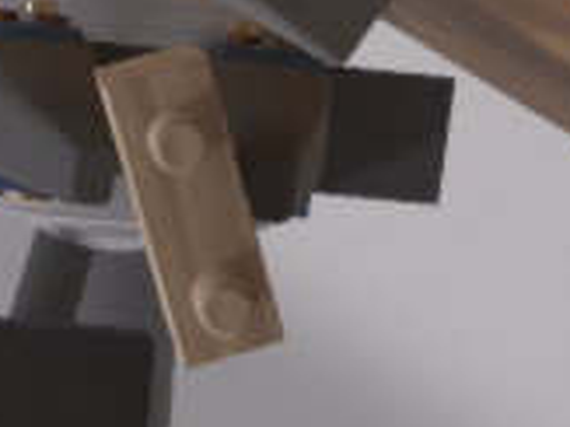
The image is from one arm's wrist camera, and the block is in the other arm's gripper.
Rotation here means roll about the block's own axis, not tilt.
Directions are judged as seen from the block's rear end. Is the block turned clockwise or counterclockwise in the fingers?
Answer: Clockwise
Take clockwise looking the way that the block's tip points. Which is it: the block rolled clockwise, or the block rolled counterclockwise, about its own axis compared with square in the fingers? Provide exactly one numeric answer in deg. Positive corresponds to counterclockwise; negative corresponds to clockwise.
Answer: -22
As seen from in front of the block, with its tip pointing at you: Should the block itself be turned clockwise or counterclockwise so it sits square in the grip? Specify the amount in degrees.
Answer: Clockwise, 22°
